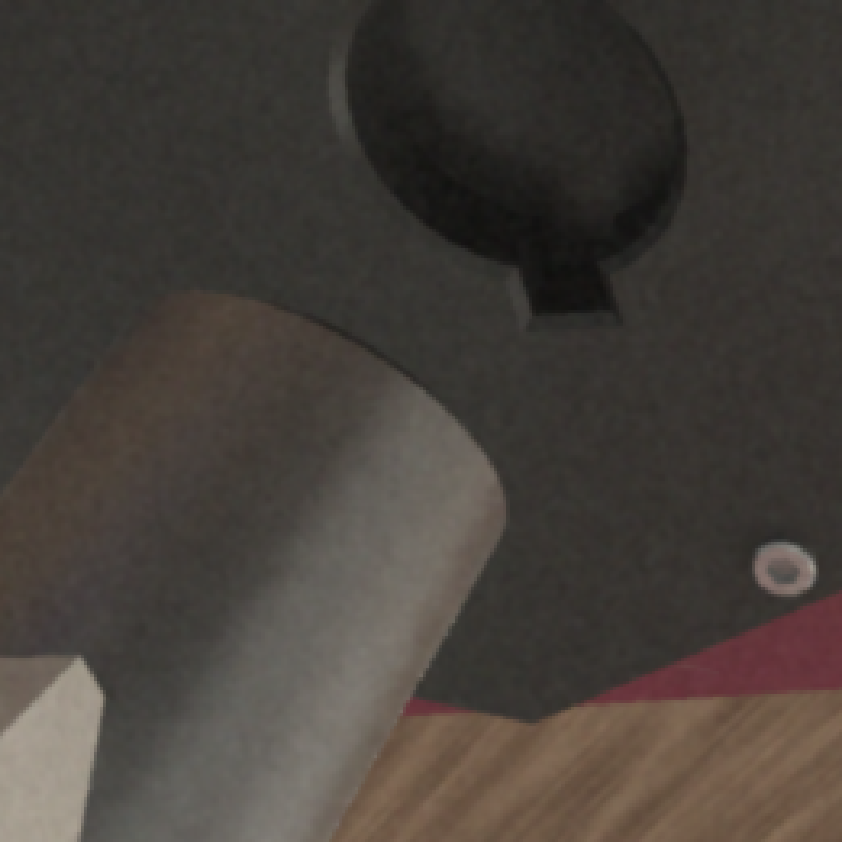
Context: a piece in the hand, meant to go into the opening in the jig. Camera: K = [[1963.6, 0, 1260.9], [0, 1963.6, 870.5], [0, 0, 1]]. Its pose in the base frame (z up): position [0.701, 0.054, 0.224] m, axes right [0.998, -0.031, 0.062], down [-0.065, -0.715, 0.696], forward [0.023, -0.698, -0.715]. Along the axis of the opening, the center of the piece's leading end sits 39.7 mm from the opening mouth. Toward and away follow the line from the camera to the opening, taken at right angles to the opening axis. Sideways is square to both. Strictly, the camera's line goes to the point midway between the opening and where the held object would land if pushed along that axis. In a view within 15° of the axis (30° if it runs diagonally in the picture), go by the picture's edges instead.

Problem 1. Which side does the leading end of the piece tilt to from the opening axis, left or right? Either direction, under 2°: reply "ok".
Right
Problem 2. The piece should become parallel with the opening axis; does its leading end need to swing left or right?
Left
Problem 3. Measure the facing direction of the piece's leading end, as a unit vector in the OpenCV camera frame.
[0.25, -0.85, 0.47]
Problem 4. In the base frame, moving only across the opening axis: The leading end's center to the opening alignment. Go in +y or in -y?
+y
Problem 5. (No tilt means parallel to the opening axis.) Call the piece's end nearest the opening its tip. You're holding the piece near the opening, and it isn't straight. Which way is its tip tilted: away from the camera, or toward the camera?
toward
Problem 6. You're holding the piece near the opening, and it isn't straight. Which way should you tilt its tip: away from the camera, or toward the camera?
away
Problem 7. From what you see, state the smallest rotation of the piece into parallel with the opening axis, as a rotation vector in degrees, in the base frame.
[-16, 19, 0]
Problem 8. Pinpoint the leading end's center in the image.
[329, 422]
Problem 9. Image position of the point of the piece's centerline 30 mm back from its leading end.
[96, 786]
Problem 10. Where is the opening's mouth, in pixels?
[511, 128]
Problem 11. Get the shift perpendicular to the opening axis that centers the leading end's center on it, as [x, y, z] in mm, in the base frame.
[4.9, 3.0, 0.0]
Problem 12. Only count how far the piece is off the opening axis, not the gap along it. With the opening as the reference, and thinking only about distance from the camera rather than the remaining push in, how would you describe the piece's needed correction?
Closer to the camera
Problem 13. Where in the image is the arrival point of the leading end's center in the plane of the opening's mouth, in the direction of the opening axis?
[463, 166]
